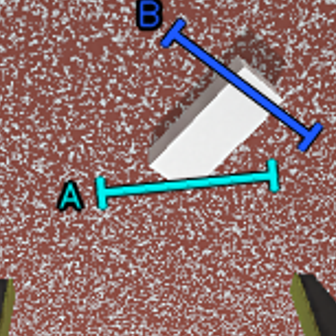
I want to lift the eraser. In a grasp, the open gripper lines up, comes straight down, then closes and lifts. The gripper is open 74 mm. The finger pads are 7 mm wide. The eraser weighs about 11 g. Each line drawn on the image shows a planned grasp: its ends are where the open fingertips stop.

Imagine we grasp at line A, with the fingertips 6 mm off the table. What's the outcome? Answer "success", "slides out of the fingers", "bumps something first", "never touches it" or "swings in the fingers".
slides out of the fingers
